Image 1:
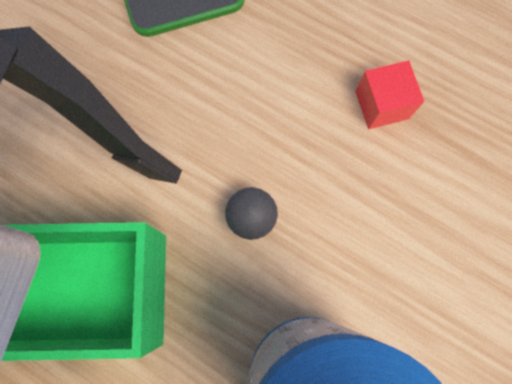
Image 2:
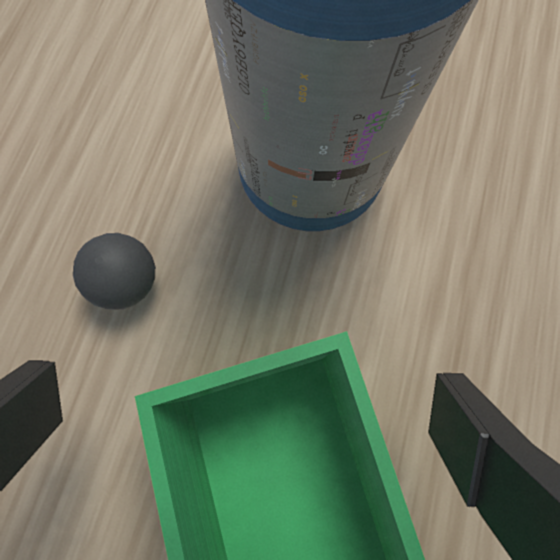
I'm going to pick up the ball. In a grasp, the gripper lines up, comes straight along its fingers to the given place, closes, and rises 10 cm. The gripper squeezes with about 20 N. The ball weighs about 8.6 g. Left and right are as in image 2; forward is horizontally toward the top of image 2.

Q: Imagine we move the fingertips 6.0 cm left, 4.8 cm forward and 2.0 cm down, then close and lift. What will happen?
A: It slips out of the fingers as they lift.

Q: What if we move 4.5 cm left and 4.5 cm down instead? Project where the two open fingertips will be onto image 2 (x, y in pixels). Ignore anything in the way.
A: (5, 389) and (274, 397)

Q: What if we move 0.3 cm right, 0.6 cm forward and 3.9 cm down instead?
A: (123, 373) and (400, 381)
